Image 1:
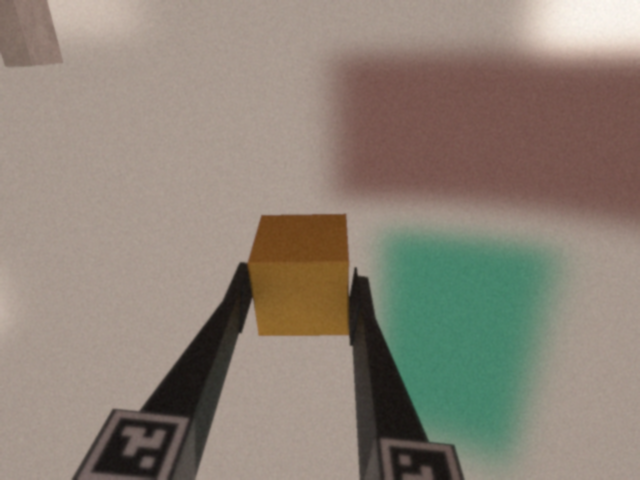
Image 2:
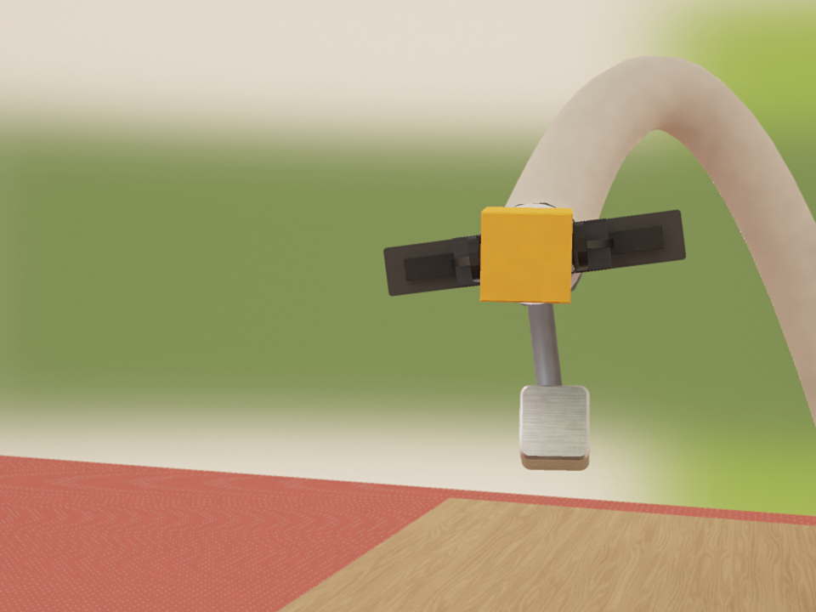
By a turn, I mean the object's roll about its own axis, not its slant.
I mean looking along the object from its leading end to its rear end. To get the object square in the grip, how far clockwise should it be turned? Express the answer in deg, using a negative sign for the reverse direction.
-8
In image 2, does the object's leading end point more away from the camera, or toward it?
toward
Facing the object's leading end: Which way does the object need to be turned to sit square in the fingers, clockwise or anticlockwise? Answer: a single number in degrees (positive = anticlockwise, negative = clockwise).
8
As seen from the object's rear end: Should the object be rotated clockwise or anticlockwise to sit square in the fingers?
clockwise
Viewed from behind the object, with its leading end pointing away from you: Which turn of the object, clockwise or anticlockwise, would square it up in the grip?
clockwise
